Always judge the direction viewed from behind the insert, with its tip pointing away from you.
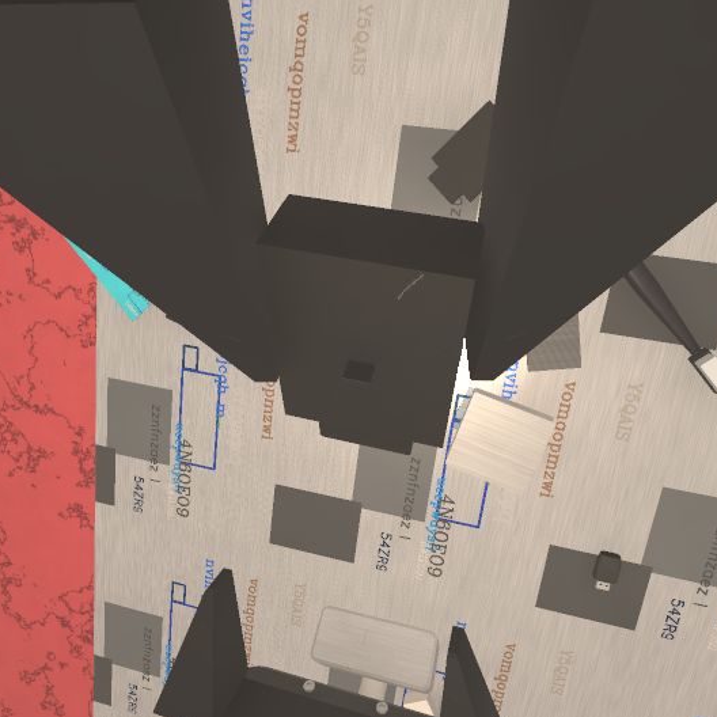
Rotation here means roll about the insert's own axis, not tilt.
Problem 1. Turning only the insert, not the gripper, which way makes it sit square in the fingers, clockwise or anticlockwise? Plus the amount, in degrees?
Anticlockwise, 14°
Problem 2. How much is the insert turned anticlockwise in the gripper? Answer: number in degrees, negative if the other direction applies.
-14
